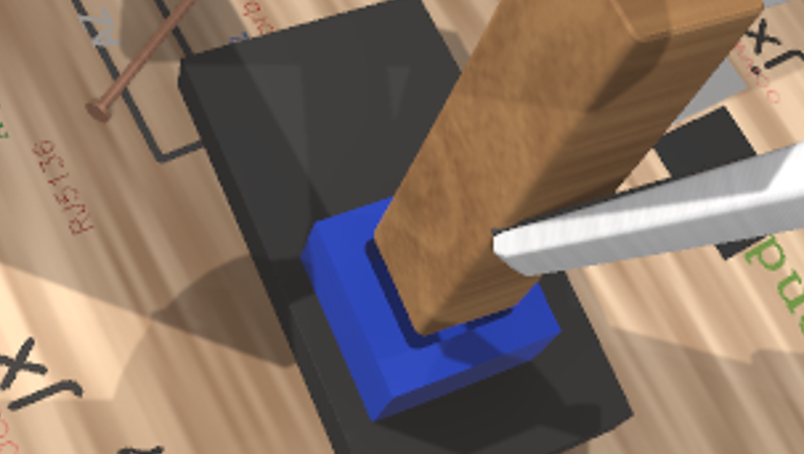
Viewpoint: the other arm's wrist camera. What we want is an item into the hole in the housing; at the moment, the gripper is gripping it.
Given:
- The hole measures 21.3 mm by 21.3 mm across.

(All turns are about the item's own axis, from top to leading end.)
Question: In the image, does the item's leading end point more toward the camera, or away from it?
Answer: away
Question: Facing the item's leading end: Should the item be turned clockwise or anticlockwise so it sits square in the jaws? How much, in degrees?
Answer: 23° anticlockwise
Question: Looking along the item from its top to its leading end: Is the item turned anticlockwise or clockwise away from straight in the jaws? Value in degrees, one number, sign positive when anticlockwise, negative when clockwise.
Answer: +23
